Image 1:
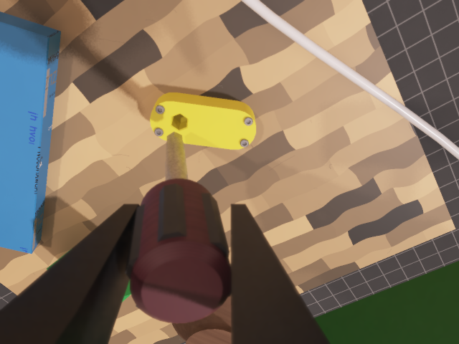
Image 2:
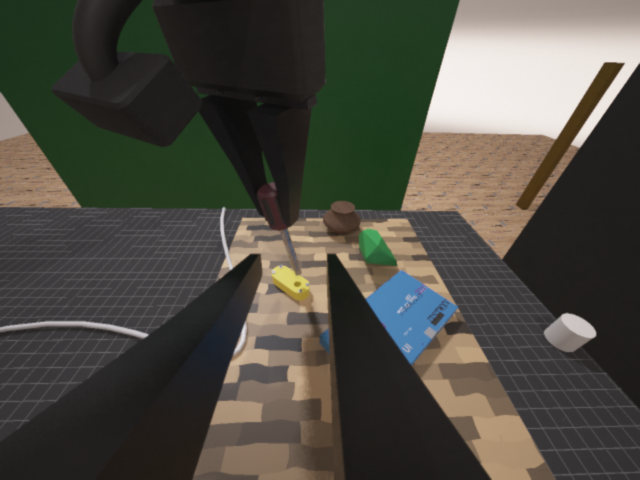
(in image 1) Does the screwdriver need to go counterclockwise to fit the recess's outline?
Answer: No
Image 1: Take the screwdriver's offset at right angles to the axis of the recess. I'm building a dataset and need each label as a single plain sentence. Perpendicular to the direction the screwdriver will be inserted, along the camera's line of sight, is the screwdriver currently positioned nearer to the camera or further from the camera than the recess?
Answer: It is positioned further from the camera.
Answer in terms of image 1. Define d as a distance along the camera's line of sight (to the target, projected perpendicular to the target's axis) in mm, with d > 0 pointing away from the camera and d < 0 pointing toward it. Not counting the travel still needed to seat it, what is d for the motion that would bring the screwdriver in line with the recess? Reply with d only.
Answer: -1.9
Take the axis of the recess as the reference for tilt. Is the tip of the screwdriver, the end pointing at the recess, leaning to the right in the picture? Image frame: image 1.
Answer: No
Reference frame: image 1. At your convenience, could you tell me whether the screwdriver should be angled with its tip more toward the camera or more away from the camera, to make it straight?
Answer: Toward
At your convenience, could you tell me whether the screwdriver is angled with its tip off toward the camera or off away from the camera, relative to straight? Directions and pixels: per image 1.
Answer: Away
